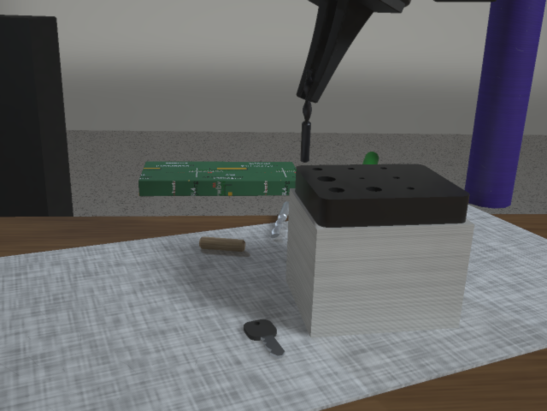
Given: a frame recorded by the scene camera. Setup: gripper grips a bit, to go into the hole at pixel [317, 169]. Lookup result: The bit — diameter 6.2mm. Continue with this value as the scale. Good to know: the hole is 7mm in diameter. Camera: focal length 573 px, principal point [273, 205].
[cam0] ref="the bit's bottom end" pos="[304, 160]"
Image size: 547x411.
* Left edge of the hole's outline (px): [312, 168]
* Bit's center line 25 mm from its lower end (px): [306, 127]
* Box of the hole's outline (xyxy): [312, 167, 322, 170]
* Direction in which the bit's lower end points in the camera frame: [-0.01, 0.83, 0.55]
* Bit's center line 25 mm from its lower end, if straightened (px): [306, 124]
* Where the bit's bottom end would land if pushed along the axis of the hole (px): [304, 165]

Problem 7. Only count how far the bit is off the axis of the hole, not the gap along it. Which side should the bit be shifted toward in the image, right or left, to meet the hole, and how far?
Right, 8.9 mm

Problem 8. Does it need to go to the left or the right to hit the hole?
right

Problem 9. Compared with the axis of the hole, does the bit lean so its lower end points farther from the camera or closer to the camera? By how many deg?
15 degrees farther

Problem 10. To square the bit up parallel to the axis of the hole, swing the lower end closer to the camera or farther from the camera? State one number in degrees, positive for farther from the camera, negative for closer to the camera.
-15

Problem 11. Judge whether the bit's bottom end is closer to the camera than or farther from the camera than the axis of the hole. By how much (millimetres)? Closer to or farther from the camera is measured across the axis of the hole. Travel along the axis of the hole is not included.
Can't tell exactly from this view: probably between 2.0 mm farther and 13.0 mm farther. I'd look again from closer, or from another side.
